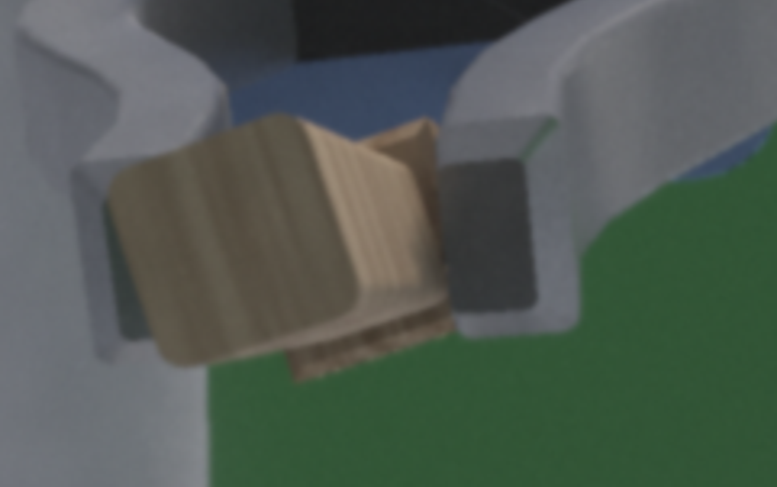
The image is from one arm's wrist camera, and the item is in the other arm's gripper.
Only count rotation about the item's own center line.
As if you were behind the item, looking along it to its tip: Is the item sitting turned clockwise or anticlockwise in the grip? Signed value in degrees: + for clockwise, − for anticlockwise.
+14
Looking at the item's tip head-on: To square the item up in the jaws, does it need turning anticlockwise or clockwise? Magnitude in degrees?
Clockwise, 14°
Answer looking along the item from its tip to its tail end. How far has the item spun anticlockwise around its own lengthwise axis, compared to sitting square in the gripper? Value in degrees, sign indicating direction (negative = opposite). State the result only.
+14
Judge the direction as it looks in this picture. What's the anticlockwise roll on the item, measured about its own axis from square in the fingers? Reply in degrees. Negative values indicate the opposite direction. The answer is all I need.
+14
